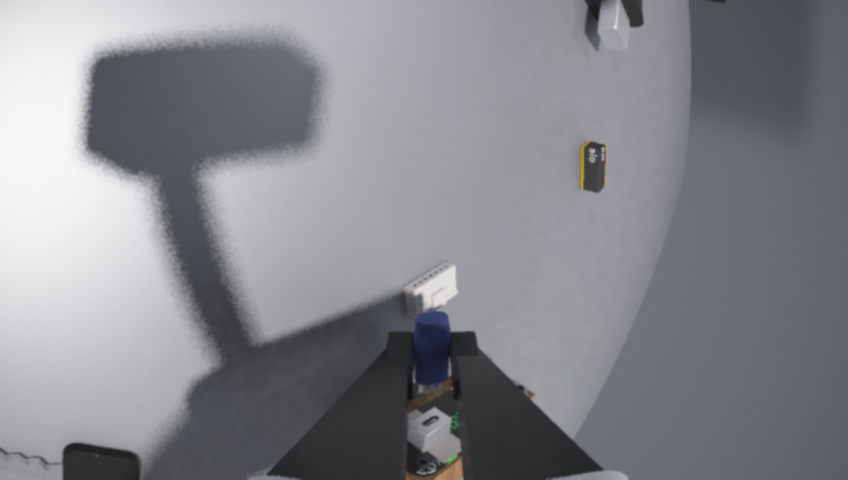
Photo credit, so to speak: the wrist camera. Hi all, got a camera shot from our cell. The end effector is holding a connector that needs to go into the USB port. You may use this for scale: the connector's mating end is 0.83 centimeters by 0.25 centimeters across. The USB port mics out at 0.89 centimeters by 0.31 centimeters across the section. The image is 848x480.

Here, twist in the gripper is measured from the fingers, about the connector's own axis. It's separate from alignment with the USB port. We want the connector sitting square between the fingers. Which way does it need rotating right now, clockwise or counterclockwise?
It needs rotating clockwise, by 16°.

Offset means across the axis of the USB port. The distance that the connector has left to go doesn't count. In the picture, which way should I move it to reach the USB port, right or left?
right

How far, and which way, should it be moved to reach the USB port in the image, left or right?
1.8 mm right

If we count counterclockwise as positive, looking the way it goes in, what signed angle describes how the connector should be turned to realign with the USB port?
30°

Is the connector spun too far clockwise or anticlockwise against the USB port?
clockwise

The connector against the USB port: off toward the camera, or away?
away

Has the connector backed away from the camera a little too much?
Yes

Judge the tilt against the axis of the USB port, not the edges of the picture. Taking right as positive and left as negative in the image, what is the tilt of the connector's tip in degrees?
6°

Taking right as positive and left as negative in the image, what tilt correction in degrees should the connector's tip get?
-6°

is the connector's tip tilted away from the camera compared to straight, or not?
yes

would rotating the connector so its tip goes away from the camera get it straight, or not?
no
